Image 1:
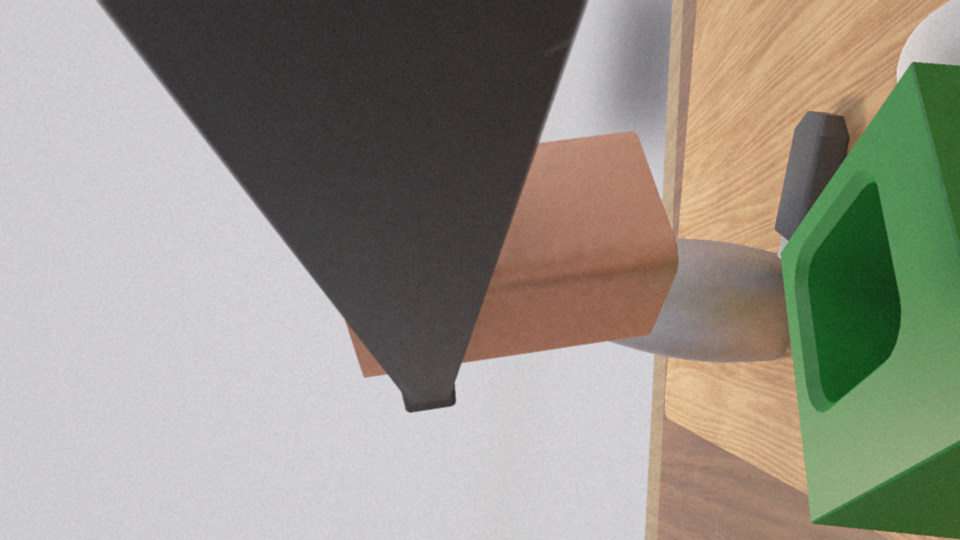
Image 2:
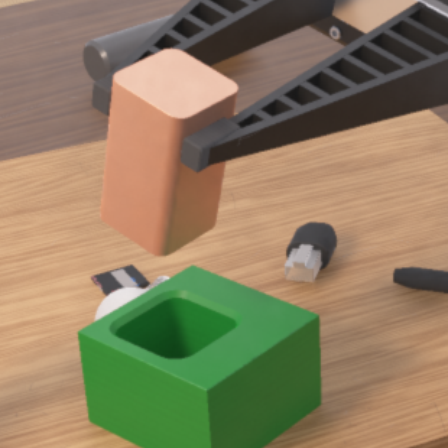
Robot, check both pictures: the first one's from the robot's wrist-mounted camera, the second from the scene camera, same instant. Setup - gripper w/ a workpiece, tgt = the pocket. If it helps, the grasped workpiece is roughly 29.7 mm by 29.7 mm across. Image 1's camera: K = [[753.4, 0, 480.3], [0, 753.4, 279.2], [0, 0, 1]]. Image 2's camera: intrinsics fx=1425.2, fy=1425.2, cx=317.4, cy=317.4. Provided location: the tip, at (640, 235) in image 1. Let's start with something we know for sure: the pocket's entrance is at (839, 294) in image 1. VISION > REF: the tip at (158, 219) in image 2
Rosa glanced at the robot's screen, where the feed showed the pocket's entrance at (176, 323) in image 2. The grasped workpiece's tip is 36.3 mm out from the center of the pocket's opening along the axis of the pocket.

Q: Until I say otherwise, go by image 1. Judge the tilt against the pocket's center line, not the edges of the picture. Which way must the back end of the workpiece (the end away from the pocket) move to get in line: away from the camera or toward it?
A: Away from the camera
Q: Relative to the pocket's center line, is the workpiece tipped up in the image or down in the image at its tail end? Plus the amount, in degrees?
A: Down, 13°
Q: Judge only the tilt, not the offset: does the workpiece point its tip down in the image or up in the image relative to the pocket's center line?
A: Up
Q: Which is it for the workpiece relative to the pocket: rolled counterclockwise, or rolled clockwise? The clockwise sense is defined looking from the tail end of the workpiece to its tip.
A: Counterclockwise
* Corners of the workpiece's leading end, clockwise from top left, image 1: (632, 119), (683, 259), (647, 343), (608, 218)
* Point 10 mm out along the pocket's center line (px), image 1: (783, 289)
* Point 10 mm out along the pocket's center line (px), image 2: (173, 297)
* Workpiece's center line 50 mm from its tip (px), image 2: (175, 92)
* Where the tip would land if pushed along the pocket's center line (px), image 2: (166, 313)
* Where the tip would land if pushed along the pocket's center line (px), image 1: (840, 254)
